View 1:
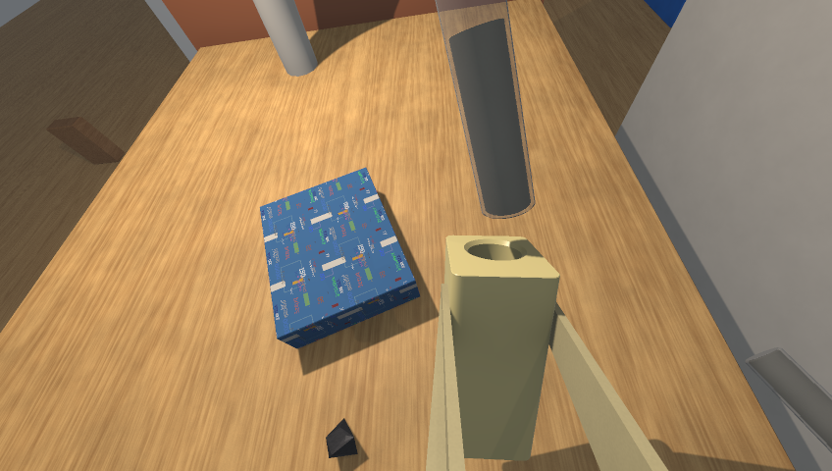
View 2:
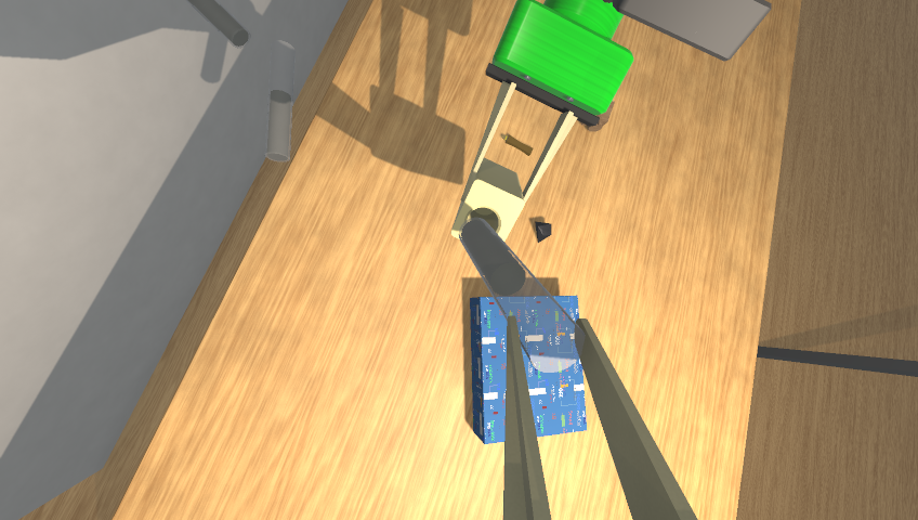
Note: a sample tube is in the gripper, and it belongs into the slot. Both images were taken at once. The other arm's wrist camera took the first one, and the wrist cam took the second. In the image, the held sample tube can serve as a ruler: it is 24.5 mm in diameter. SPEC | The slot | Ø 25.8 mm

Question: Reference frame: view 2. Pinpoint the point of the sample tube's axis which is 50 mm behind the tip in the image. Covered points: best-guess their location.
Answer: [494, 261]
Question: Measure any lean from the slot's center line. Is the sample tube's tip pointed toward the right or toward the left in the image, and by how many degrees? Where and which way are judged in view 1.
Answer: Toward the right, 14°
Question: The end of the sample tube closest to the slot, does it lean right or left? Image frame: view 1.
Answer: It leans right.
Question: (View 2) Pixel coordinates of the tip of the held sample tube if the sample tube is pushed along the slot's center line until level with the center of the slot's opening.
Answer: [475, 223]
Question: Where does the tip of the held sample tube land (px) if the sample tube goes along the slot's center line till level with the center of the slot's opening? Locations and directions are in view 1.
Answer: [504, 247]
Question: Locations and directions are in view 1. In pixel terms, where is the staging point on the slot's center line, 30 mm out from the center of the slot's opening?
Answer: [500, 187]
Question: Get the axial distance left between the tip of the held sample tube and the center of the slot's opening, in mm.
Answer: 19.7 mm
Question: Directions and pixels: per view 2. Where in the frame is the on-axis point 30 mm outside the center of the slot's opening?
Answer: [480, 238]
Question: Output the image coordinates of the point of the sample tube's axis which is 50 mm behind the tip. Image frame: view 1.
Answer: [487, 97]
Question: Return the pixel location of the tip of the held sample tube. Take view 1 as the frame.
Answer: [508, 208]
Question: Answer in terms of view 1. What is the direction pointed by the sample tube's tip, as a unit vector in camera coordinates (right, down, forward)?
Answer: [0.29, 0.87, 0.41]
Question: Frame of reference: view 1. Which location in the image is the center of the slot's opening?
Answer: [494, 248]
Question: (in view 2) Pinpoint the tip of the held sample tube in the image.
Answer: [474, 232]
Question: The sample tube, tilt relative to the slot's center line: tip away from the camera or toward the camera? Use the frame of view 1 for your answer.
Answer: Away
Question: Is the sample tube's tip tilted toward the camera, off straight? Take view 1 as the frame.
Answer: No.
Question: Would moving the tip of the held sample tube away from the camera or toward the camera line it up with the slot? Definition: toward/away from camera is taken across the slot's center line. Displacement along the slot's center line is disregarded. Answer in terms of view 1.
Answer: Toward
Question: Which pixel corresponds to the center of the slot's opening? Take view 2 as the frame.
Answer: [482, 223]
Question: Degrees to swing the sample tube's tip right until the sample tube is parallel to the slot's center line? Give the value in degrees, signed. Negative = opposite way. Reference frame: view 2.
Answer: 18
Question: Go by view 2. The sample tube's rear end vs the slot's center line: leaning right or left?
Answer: Right
